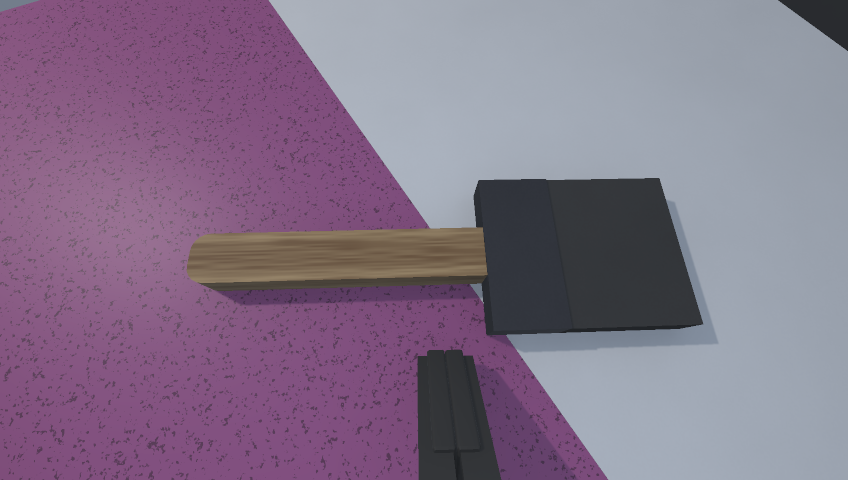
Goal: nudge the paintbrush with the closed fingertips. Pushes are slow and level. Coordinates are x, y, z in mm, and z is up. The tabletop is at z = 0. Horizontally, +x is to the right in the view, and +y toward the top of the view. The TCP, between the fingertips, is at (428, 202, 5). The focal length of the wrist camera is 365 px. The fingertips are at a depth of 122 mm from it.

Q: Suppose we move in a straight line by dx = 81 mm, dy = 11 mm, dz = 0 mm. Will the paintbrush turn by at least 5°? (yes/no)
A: no
